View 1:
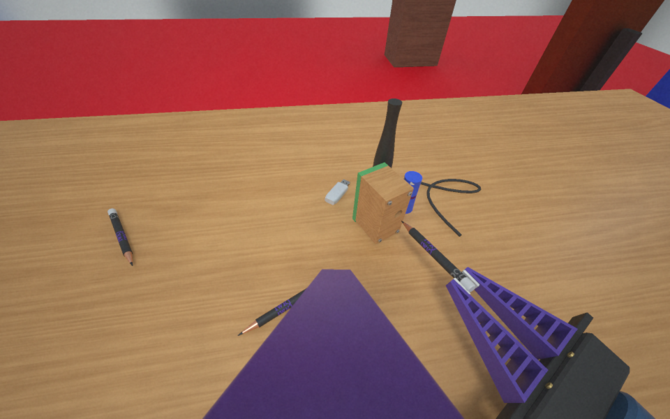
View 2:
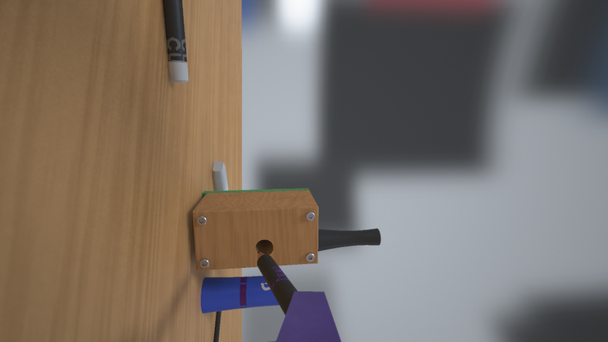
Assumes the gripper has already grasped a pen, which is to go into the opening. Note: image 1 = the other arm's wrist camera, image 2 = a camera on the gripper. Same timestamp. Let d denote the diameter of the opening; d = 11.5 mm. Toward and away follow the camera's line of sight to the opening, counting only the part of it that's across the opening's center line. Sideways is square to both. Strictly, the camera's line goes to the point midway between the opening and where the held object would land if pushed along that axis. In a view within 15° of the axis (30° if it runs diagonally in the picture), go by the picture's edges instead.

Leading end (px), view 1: (401, 220)
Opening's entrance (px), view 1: (398, 213)
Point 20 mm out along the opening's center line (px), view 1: (409, 225)
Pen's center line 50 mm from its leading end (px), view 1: (429, 248)
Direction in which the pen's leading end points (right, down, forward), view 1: [-0.39, -0.52, 0.76]
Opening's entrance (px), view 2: (264, 248)
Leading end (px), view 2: (258, 252)
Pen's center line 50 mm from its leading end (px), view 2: (278, 283)
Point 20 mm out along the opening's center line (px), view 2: (264, 262)
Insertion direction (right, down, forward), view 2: [-0.13, -0.17, 0.98]
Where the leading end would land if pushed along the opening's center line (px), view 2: (258, 246)
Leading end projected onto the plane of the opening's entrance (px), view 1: (397, 216)
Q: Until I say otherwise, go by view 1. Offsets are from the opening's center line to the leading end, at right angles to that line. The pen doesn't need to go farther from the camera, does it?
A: No, it doesn't.
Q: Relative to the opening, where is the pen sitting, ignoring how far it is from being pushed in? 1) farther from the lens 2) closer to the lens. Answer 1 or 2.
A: 1
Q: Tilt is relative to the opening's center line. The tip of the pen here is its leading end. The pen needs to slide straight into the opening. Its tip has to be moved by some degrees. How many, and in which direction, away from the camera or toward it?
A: 15 degrees, toward the camera.
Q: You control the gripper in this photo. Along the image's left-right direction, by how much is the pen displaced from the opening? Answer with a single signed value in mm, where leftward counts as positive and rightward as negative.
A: +3.1 mm
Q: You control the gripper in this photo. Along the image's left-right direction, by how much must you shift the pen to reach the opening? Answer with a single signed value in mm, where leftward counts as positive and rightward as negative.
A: -3.1 mm
